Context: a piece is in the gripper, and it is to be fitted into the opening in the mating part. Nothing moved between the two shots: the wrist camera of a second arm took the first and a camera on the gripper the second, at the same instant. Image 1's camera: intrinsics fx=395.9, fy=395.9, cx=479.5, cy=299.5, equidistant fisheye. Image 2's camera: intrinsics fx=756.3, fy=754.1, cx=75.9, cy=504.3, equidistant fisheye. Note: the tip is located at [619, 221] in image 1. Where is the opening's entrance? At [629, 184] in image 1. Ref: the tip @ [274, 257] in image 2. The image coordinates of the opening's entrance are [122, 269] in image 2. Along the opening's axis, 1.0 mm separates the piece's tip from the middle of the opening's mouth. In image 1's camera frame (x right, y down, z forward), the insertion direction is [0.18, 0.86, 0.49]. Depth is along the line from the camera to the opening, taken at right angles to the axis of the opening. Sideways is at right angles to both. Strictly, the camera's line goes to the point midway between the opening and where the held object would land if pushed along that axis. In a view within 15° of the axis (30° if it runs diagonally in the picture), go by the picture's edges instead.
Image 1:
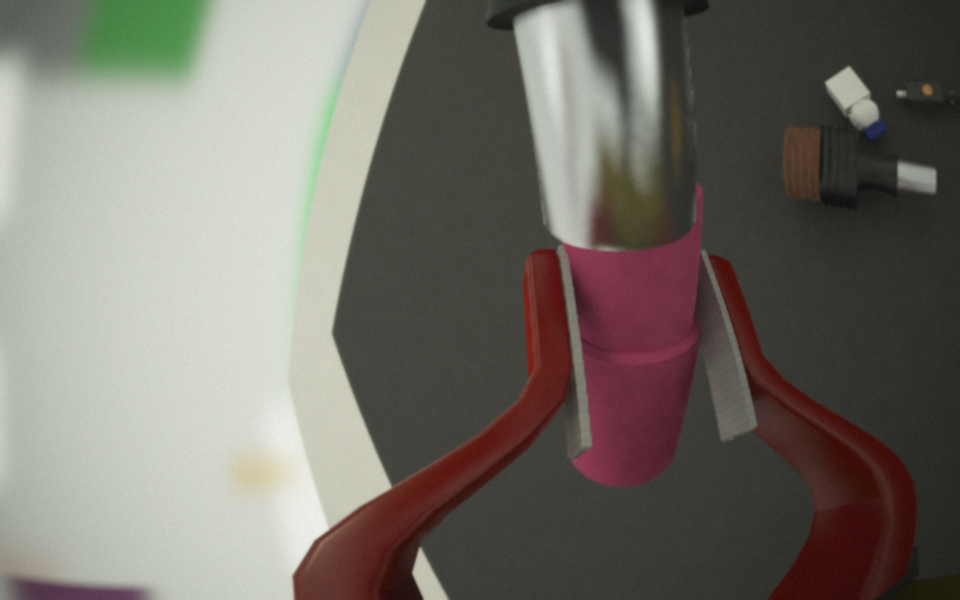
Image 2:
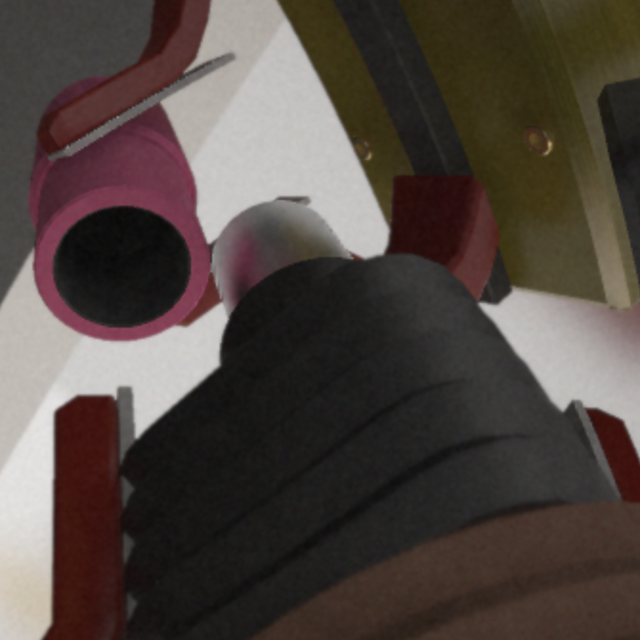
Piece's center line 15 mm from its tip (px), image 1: [605, 62]
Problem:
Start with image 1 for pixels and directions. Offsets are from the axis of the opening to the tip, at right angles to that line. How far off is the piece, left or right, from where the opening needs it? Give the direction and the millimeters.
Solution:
1 mm left
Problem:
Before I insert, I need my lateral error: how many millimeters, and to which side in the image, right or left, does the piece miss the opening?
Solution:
1 mm, left
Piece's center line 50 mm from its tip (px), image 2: [430, 613]
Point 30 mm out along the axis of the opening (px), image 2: [141, 434]
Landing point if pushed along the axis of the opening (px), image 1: [620, 231]
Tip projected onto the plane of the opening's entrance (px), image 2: [272, 253]
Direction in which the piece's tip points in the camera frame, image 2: [-0.01, -0.70, 0.72]
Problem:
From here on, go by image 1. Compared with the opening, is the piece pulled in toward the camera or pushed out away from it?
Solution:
Pulled in
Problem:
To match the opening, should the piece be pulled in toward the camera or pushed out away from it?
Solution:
Pushed out
